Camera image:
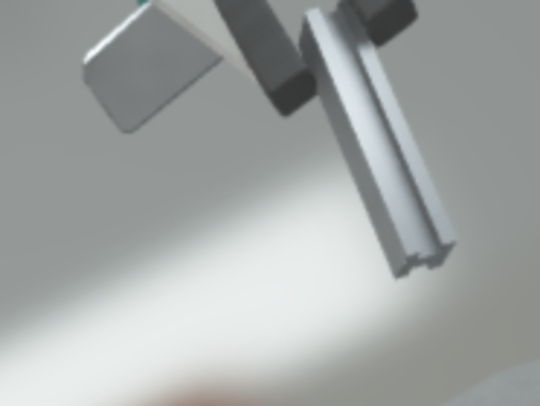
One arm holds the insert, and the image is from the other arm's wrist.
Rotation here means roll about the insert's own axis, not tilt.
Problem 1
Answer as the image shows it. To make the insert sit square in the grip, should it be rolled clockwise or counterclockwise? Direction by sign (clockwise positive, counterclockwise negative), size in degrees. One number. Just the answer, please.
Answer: -27

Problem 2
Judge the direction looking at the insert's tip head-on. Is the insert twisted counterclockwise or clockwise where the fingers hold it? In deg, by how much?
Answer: Clockwise, 27°

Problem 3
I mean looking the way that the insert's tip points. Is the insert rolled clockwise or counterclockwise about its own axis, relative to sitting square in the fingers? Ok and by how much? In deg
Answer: Counterclockwise, 27°
